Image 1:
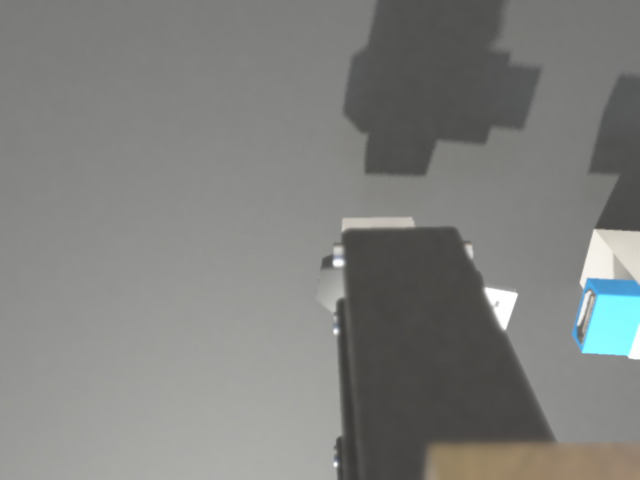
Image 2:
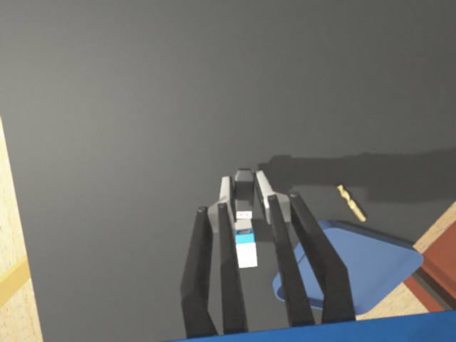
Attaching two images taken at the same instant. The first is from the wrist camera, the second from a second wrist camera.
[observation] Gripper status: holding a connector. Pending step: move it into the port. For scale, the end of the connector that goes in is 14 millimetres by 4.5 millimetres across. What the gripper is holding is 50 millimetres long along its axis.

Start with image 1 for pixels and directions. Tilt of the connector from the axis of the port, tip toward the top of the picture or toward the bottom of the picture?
Down
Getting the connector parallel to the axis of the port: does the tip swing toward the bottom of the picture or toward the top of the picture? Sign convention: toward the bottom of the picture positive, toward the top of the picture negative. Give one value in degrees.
-6.6
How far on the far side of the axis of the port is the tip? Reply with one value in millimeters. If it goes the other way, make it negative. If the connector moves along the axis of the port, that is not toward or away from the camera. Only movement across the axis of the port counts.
-3
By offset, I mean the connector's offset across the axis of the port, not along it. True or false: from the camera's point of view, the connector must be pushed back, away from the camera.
True
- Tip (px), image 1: (508, 312)
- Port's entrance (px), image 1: (584, 314)
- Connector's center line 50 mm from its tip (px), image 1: (319, 278)
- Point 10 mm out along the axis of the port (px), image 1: (547, 312)
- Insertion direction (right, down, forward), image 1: [1.00, 0.06, 0.00]
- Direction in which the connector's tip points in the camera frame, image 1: [0.98, 0.17, 0.00]
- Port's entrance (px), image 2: (244, 231)
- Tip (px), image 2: (243, 217)
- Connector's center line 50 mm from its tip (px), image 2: (244, 169)
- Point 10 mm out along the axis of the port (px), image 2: (243, 224)
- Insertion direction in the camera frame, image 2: [0.12, 0.90, 0.42]
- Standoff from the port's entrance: 21 mm
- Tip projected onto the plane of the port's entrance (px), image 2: (245, 233)
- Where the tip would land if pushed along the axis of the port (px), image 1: (589, 316)
